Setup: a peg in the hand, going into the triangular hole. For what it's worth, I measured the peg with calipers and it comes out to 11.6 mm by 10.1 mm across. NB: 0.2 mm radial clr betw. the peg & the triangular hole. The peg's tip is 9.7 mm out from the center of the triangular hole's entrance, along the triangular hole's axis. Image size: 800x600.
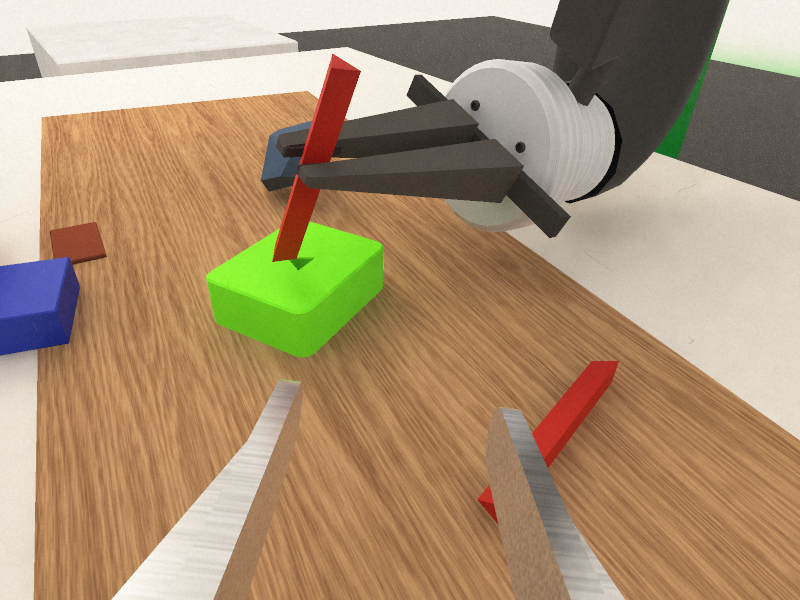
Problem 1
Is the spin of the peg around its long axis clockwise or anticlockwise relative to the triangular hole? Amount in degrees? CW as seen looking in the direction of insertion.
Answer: clockwise, 26°

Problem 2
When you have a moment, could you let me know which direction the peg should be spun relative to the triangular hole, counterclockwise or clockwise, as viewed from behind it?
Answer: Counterclockwise

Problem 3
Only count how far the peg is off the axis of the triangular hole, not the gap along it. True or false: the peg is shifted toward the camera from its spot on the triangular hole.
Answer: True

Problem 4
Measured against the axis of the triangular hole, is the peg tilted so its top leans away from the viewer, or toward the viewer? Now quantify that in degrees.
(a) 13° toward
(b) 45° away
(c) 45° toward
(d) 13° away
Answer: a

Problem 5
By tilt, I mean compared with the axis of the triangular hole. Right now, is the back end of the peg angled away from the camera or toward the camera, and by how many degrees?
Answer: Toward the camera, 13 degrees
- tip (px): (281, 255)
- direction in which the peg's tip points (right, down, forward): [-0.37, 0.66, 0.65]
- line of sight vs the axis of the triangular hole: 59°
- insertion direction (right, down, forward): [-0.03, 0.82, 0.57]
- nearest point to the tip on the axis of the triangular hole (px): (298, 242)
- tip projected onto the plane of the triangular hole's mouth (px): (283, 274)
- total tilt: 22°
